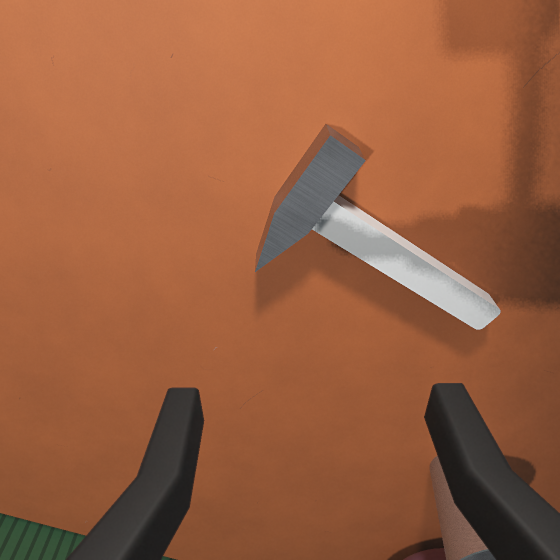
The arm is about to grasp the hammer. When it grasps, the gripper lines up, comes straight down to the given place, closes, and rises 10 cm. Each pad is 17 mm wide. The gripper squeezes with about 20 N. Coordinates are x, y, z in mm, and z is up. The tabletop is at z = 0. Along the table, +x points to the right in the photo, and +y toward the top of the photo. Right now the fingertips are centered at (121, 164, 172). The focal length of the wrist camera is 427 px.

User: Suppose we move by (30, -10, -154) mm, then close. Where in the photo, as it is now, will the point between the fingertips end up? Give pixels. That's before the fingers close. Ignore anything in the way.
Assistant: (343, 216)

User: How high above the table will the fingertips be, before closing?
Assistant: 18 mm

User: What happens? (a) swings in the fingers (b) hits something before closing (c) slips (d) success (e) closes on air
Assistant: b
